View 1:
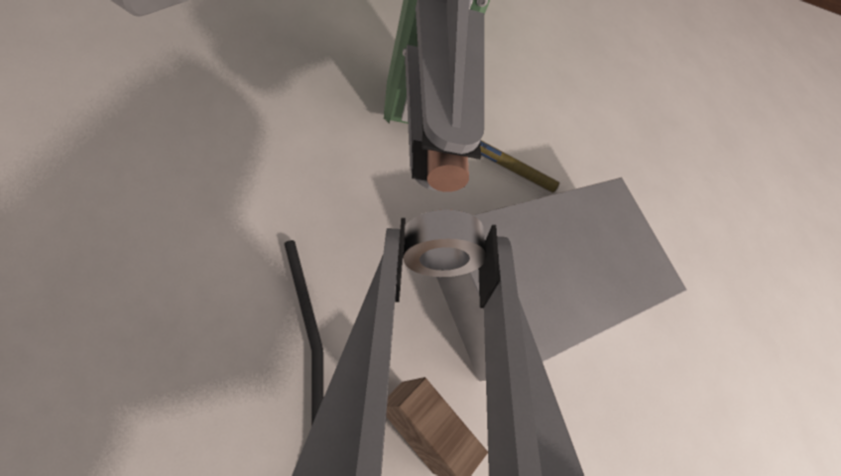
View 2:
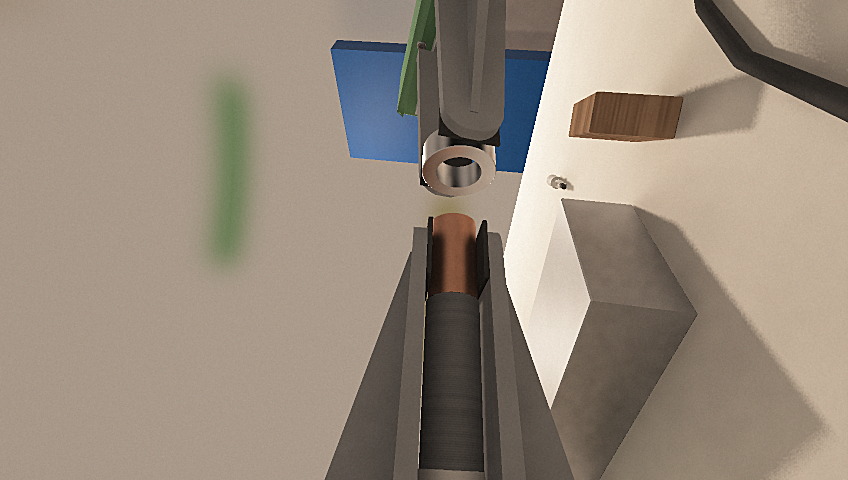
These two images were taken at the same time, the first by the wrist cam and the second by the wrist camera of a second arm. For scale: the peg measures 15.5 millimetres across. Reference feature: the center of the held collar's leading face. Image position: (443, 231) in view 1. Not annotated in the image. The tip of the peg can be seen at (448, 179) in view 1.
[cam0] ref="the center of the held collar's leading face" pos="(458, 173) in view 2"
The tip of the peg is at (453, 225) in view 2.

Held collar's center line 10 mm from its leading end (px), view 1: (444, 257)
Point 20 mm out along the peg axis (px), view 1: (449, 224)
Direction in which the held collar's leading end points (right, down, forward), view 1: [0.00, -0.87, 0.50]
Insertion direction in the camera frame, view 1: [0.02, -0.86, 0.50]
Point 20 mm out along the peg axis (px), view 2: (453, 180)
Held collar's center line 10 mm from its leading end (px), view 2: (458, 153)
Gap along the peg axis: 22.3 mm
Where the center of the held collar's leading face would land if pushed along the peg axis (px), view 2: (458, 223)
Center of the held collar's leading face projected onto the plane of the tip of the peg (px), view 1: (442, 181)

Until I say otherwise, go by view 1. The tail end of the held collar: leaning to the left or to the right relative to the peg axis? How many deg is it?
Right, 1°

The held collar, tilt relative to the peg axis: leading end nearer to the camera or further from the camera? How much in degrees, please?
0°

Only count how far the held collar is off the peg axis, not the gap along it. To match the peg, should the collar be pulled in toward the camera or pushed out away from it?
Pulled in

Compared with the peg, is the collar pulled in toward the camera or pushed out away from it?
Pushed out

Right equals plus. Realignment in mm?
2.0 mm
